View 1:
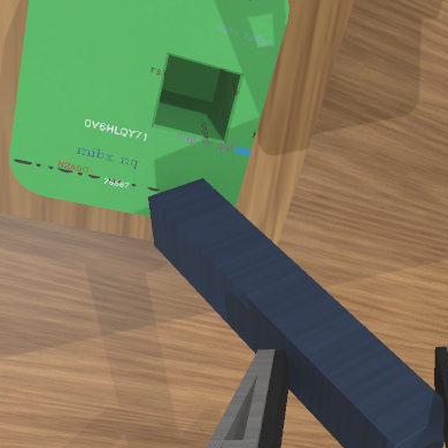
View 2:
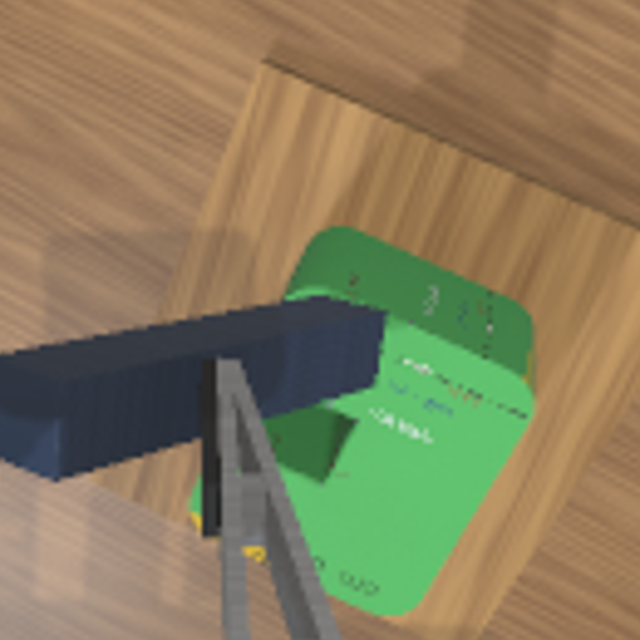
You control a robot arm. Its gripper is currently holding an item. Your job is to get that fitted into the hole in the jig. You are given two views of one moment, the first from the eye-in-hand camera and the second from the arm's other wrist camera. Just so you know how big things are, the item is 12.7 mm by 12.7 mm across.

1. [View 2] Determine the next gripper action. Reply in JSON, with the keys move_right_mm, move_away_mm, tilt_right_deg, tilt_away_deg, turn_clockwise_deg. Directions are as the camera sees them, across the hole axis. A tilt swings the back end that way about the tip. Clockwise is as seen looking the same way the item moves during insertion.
{"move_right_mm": -2.5, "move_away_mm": 22.8, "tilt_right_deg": 27, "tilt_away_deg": 7, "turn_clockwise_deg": 20}

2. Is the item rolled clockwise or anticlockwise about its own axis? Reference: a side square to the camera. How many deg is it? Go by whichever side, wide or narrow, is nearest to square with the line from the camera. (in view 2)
Clockwise, 25°
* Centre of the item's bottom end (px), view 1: [177, 211]
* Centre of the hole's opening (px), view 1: [197, 100]
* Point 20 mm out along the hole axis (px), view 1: [205, 133]
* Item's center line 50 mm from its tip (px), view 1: [320, 352]
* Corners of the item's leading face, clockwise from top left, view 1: [147, 196], [202, 177], [205, 225], [153, 244]
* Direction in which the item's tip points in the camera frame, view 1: [-0.65, -0.57, 0.51]
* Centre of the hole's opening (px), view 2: [302, 436]
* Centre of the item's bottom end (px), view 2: [348, 339]
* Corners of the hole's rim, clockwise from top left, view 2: [280, 386], [356, 421], [322, 485], [249, 451]
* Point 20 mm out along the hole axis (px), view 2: [283, 493]
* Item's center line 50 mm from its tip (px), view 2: [157, 385]
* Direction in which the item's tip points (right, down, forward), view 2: [0.63, -0.16, 0.76]
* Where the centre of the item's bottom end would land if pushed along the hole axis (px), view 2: [352, 328]
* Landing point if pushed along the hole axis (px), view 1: [176, 201]
